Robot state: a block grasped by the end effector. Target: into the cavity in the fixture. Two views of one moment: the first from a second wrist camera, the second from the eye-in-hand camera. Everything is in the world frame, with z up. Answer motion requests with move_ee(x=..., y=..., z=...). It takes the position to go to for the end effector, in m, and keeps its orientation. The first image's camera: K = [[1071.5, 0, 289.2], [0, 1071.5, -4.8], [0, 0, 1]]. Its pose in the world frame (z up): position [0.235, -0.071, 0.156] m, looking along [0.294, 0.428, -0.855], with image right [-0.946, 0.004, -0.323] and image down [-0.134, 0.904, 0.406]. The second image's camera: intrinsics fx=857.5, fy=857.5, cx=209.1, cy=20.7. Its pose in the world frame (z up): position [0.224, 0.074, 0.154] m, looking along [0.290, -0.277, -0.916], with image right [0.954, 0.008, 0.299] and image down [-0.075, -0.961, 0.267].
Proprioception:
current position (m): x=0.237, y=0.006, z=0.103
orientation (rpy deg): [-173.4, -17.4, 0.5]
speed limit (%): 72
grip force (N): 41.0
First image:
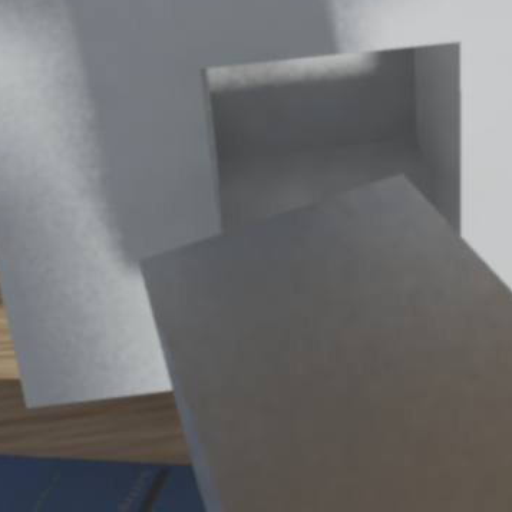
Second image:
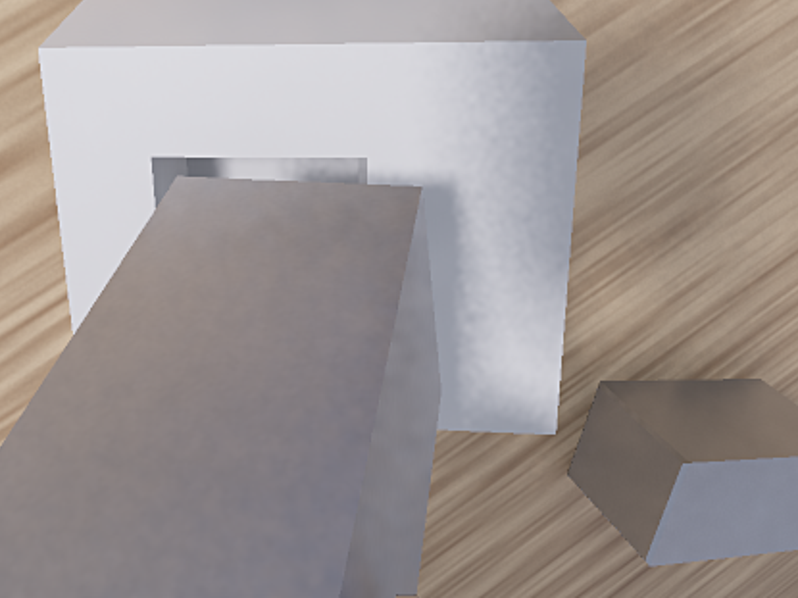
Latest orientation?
[-173.4, -17.4, 0.5]

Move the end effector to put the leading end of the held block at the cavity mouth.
move_ee(x=0.238, y=-0.002, z=0.083)
